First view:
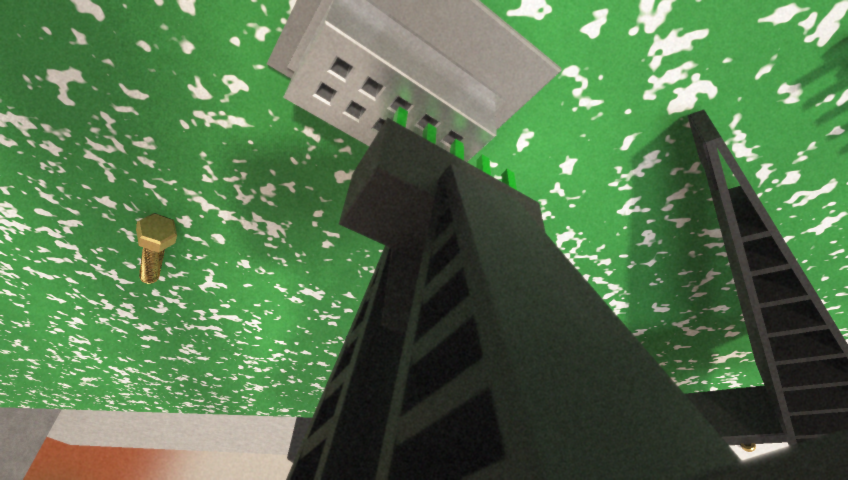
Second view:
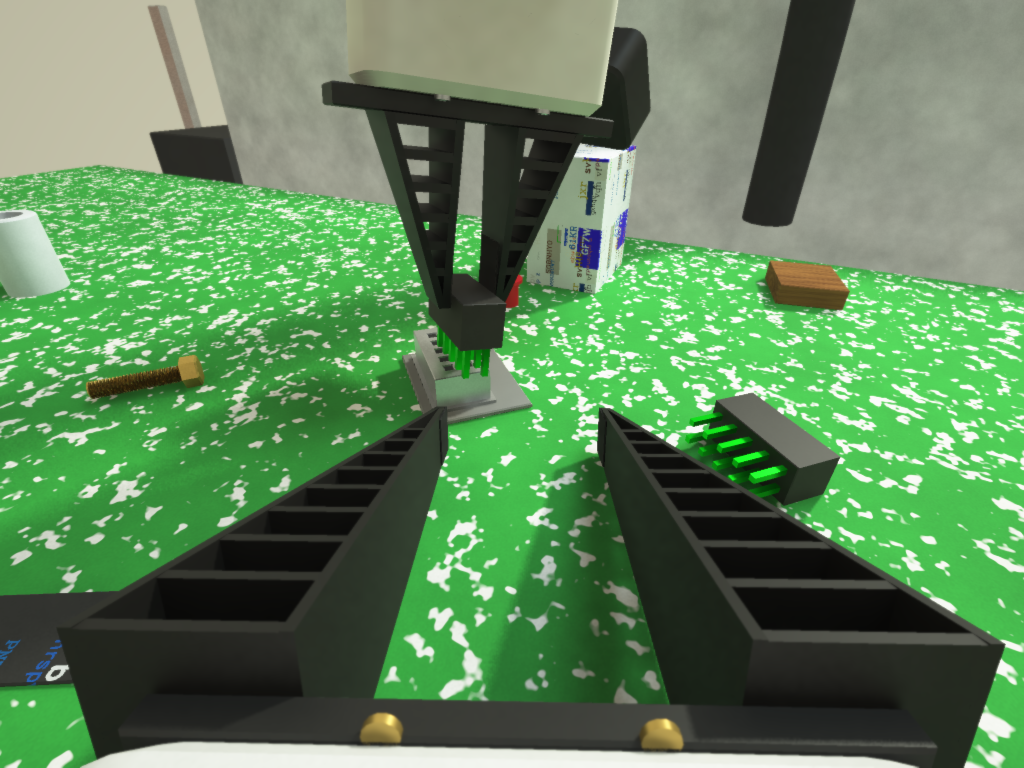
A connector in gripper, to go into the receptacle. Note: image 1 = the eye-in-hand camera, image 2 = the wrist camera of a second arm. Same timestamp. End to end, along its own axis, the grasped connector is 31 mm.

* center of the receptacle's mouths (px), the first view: (391, 117)
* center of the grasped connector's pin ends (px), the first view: (448, 156)
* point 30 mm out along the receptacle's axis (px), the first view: (374, 209)
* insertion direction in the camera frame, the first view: [0.07, -0.79, 0.61]
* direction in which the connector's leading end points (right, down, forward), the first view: [0.05, -0.70, 0.72]
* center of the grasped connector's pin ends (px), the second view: (461, 359)
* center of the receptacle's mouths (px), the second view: (448, 348)
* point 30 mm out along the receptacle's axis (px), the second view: (444, 285)
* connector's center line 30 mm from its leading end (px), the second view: (465, 290)
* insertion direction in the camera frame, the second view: [-0.01, 0.84, 0.54]
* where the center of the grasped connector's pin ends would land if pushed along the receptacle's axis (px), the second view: (461, 366)
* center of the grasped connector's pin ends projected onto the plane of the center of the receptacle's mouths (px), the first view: (448, 148)
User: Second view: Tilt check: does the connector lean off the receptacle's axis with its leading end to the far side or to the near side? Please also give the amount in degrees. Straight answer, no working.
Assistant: near side, 5.2°
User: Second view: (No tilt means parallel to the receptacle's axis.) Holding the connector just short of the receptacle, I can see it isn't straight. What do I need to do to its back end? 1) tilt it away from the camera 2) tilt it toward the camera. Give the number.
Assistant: 2
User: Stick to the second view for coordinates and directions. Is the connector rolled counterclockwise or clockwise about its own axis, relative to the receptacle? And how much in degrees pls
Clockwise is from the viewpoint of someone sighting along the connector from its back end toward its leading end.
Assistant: counterclockwise, 4.5°
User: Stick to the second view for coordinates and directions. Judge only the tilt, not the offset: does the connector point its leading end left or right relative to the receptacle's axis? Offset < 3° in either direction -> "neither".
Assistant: left
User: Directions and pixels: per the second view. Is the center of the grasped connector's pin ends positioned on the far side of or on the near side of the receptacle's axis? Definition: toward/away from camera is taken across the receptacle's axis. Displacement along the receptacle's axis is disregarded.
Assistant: near side
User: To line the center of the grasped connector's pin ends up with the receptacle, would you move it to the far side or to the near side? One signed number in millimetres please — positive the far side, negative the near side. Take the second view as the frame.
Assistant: 16.0
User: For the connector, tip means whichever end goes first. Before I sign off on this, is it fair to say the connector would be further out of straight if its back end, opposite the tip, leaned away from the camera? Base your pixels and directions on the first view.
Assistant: No
